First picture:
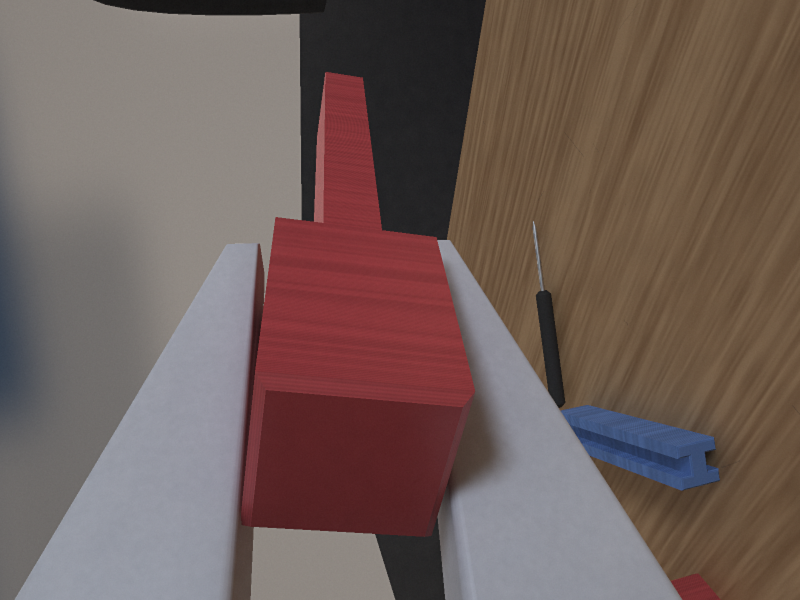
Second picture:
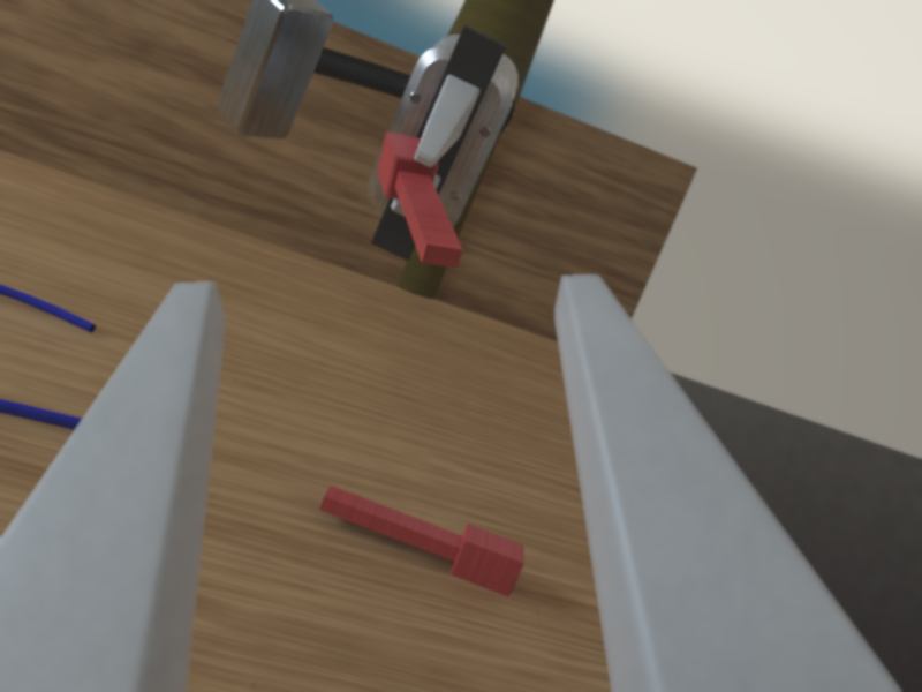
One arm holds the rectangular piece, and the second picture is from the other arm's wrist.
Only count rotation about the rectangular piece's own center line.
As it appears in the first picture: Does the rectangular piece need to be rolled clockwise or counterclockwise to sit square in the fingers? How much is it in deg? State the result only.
9 degrees counterclockwise
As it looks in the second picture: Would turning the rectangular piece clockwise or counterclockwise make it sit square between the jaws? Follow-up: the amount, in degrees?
9 degrees clockwise
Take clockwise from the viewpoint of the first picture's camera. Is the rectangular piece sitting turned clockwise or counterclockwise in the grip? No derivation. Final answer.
Clockwise
